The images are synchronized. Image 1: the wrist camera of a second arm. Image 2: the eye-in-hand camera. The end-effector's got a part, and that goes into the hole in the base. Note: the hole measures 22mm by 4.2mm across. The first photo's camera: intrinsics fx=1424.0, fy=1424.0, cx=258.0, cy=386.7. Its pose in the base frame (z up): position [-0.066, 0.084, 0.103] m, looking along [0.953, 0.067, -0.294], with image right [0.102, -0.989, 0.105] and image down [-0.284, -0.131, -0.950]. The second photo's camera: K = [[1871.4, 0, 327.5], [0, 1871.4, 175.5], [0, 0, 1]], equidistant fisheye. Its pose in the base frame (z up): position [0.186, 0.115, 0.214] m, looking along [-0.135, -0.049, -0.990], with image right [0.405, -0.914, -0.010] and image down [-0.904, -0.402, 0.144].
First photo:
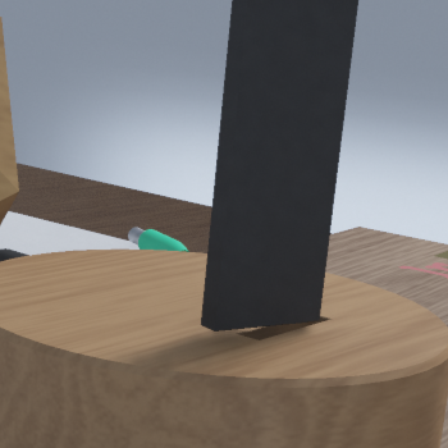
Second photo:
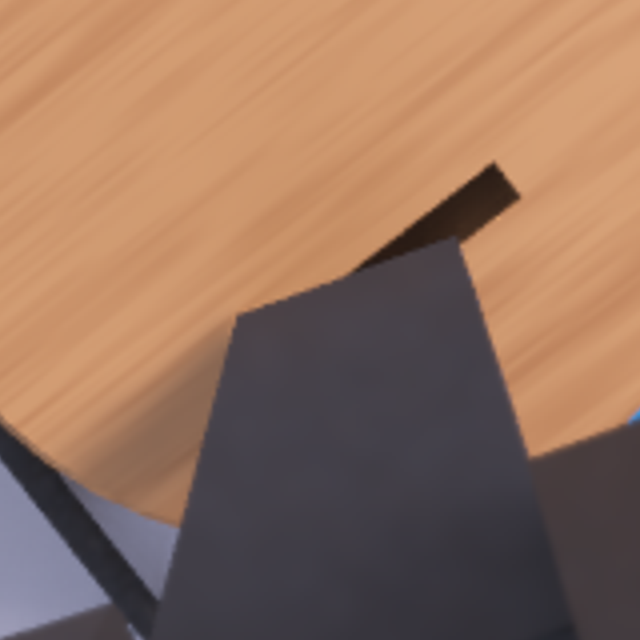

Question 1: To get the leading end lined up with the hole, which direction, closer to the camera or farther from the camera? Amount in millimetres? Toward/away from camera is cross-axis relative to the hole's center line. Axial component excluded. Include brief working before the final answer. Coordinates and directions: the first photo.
Leading end at [261, 323], hole at [285, 326]
Gap along the axis ≈ 1.3 mm
Pushed straight in, it lands at [260, 331]
Its miss has a component of 8.2 px closer to the camera
Scale that way ≈ 1.57 px/mm
Offset = 8.2 / 1.57 = 5.2 mm
Answer: farther, 5.2 mm
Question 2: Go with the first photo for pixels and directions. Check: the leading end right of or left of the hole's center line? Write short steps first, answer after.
Leading end at [261, 323], hole at [285, 326]
Gap along the axis ≈ 1.3 mm
Pushed straight in, it lands at [260, 331]
Its miss has a component of 24.3 px left
Scale that way ≈ 6.18 px/mm
Offset = 24.3 / 6.18 = 3.9 mm
Answer: left
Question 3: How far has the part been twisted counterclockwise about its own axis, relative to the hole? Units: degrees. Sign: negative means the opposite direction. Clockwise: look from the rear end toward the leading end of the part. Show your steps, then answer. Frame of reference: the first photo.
Across its leading end, its midline runs from [207, 328] to [312, 318]
Matched to the hole, that would run from [222, 334] to [296, 313]
So it's rolled about 18° clockwise
Answer: -18
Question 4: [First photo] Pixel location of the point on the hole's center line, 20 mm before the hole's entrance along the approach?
[299, 205]
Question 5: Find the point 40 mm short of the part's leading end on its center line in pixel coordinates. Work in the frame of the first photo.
[289, 69]
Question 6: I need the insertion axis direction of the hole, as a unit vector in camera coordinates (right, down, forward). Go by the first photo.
[-0.11, 0.95, 0.29]
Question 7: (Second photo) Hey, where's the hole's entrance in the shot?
[412, 253]
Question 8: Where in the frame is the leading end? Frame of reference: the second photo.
[353, 293]
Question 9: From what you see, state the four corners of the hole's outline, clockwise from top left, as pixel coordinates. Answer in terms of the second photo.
[304, 307], [493, 162], [521, 198], [333, 342]
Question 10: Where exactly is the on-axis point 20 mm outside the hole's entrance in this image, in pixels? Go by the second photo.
[421, 298]
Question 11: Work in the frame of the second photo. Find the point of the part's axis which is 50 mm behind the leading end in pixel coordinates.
[355, 449]
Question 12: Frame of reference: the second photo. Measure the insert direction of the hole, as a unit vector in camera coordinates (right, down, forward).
[0.01, -0.14, 0.99]
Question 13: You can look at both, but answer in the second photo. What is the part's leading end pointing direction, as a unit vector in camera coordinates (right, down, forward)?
[0.01, -0.14, 0.99]
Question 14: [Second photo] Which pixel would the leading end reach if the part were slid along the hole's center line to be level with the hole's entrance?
[352, 290]
